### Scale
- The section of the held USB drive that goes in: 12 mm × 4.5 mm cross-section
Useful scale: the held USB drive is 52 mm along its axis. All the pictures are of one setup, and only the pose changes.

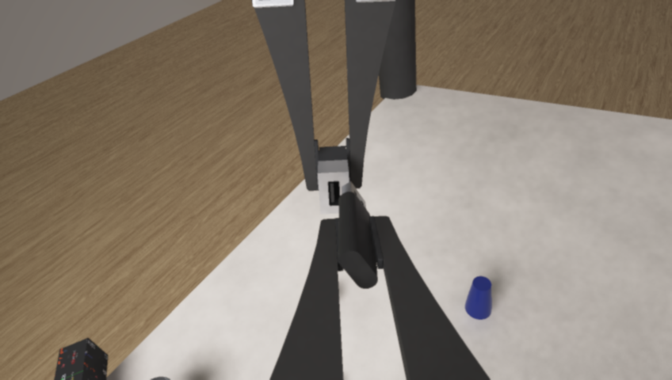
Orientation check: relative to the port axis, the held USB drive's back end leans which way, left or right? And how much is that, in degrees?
Left, 1.7°
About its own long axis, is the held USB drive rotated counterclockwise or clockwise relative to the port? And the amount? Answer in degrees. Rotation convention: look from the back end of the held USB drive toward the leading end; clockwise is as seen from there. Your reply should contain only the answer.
Counterclockwise, 31.3°
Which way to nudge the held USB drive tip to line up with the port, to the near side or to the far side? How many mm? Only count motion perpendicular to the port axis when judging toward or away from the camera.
Far side, 3.7 mm
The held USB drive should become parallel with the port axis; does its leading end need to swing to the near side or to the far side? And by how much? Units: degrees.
Near side, 1.9°
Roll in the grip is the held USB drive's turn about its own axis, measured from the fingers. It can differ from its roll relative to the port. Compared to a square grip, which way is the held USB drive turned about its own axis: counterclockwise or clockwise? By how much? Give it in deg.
Counterclockwise, 31.2°
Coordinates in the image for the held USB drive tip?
(353, 194)
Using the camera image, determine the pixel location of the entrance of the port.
(334, 193)
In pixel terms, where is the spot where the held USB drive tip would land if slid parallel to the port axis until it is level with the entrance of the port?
(352, 184)
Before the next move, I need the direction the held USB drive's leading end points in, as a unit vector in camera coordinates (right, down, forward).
[0.01, -0.45, 0.90]

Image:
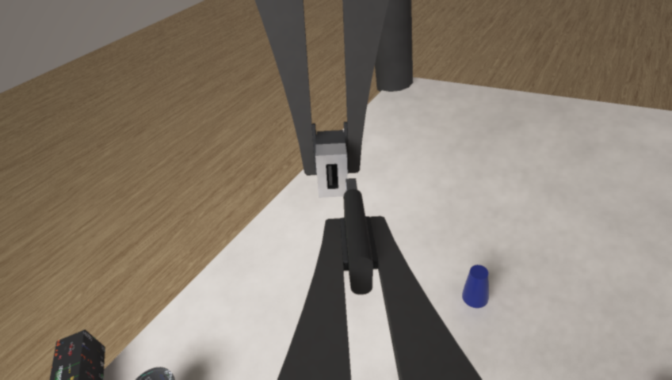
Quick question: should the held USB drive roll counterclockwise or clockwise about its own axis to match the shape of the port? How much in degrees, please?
0.0°
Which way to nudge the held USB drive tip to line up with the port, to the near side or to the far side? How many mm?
Near side, 1.3 mm
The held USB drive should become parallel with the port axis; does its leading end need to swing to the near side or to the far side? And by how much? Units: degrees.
Far side, 2.6°
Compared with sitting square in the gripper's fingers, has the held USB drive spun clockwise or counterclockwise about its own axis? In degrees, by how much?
0.0°
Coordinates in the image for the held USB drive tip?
(350, 190)
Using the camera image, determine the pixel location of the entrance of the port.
(332, 176)
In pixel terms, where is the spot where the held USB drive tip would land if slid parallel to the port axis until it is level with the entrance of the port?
(349, 177)
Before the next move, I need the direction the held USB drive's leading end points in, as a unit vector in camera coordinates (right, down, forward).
[-0.03, -0.52, 0.85]

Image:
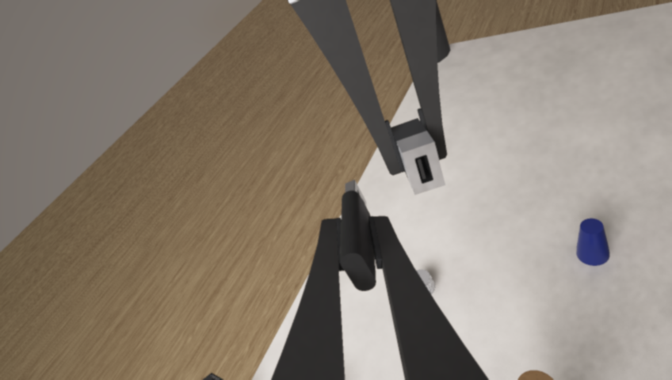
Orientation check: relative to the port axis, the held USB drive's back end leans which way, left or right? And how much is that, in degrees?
Left, 3.1°
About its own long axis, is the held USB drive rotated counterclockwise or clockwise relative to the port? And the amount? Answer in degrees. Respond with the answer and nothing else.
Counterclockwise, 6.8°
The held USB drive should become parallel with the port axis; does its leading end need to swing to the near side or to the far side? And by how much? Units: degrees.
Near side, 1.4°
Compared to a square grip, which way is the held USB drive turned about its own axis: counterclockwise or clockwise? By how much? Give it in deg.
Counterclockwise, 24.4°
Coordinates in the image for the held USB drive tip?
(355, 192)
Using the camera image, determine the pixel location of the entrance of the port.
(424, 169)
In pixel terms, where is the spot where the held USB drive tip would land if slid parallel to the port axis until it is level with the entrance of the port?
(355, 191)
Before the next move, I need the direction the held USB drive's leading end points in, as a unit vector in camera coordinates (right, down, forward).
[0.03, -0.47, 0.88]

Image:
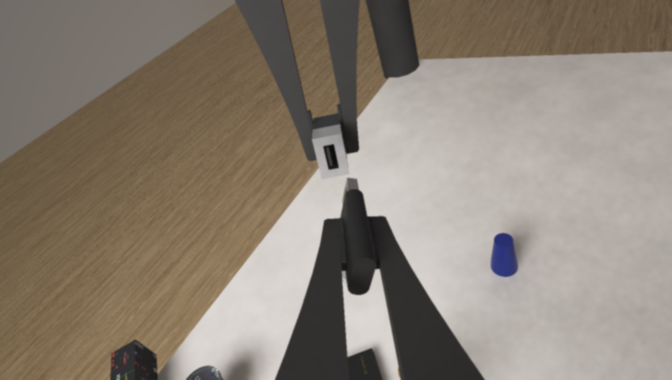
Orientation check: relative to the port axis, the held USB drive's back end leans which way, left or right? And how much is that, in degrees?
Right, 0.5°
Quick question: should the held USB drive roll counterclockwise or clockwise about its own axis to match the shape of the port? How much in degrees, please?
Counterclockwise, 20.6°
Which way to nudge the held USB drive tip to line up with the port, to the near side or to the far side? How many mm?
Near side, 5.4 mm
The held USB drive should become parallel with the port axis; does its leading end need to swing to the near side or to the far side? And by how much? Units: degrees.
Far side, 3.1°
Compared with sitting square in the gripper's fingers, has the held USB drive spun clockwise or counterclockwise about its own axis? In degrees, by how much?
Clockwise, 11.9°
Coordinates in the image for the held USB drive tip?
(349, 189)
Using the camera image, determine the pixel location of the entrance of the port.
(331, 157)
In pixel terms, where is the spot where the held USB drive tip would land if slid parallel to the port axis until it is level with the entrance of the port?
(346, 166)
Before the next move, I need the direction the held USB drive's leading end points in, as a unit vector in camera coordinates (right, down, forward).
[-0.04, -0.53, 0.85]

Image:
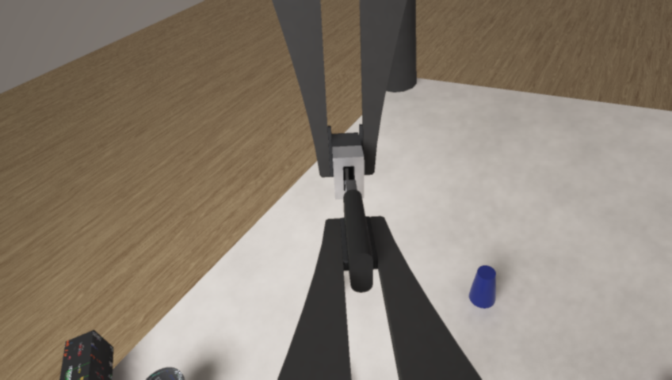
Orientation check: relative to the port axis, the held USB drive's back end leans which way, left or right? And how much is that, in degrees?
0.0°
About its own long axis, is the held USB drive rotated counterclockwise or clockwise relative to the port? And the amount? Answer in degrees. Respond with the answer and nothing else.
0.0°
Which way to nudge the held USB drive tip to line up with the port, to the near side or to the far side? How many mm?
0.0 mm
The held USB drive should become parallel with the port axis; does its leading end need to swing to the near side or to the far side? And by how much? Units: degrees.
0.0°
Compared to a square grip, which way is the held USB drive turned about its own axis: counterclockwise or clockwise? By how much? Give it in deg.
0.0°
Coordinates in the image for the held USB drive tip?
(350, 192)
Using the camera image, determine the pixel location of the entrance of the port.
(349, 178)
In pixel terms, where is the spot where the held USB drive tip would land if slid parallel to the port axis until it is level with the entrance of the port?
(349, 178)
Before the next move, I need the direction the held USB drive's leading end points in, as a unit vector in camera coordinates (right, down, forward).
[-0.03, -0.48, 0.88]

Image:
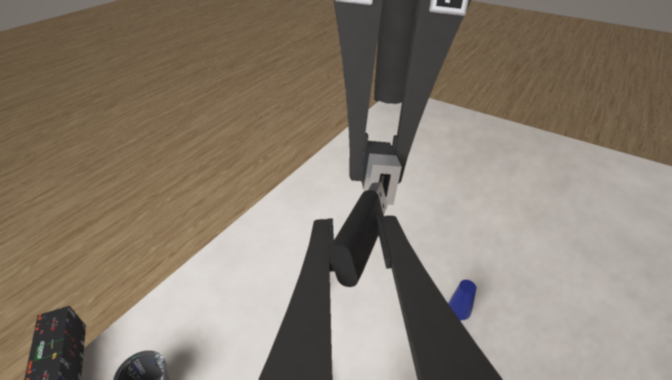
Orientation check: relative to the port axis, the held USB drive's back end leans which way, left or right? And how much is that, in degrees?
Left, 19.3°
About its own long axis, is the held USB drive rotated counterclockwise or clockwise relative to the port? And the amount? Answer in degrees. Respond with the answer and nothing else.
Counterclockwise, 22.0°
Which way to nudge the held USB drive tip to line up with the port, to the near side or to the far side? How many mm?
Far side, 8.4 mm
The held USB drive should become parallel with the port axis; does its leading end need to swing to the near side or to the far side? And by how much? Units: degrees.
Near side, 9.5°
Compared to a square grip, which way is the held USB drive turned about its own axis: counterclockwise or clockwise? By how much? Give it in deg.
Counterclockwise, 12.9°
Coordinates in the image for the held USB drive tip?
(379, 194)
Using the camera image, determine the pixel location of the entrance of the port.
(383, 185)
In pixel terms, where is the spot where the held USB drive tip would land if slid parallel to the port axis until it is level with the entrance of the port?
(373, 172)
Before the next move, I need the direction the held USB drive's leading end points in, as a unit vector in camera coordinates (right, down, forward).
[0.32, -0.42, 0.85]

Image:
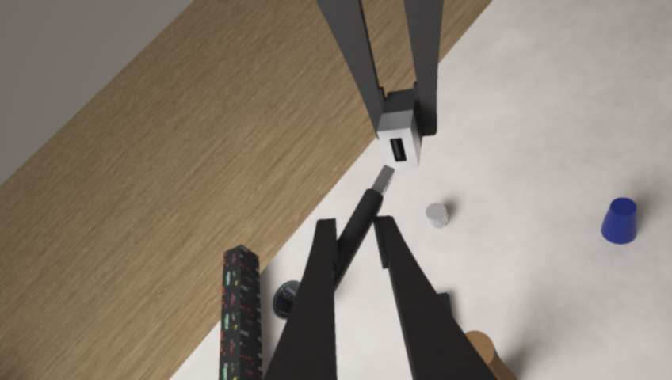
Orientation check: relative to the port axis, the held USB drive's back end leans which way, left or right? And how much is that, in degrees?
Left, 16.1°
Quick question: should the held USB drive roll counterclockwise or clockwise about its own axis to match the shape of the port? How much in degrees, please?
Counterclockwise, 24.7°
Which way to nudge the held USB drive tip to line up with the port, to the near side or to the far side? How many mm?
Far side, 1.2 mm
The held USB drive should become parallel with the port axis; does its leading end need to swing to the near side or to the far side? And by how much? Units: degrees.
Far side, 21.7°
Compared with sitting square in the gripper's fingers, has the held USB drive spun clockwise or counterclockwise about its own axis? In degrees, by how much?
Counterclockwise, 0.8°
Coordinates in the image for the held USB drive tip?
(388, 172)
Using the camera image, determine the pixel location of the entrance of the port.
(398, 150)
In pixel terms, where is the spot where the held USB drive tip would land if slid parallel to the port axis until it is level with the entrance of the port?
(393, 147)
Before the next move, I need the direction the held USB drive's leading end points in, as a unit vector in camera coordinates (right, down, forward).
[0.49, -0.82, 0.31]

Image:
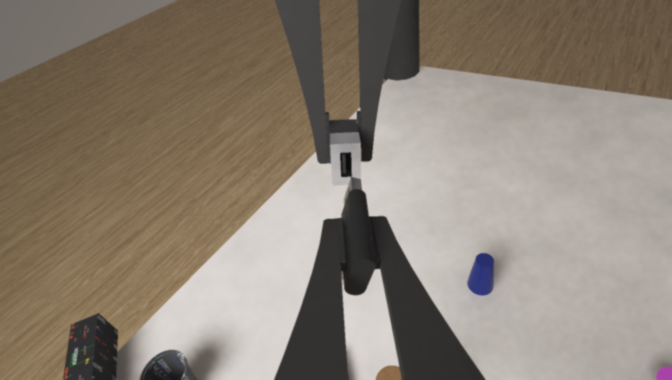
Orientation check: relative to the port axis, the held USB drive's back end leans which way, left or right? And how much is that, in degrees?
Left, 0.9°
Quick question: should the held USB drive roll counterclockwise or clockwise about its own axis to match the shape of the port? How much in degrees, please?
Counterclockwise, 16.9°
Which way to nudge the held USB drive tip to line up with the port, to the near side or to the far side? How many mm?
Near side, 2.9 mm
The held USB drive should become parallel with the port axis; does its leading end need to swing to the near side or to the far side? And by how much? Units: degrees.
Far side, 2.0°
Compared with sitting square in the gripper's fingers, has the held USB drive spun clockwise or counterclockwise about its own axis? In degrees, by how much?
Clockwise, 16.9°
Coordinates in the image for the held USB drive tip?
(352, 189)
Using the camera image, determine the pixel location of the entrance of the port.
(346, 164)
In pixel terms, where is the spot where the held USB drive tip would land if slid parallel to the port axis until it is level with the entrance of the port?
(349, 170)
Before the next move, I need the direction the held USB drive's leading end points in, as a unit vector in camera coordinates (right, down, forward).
[-0.01, -0.54, 0.84]
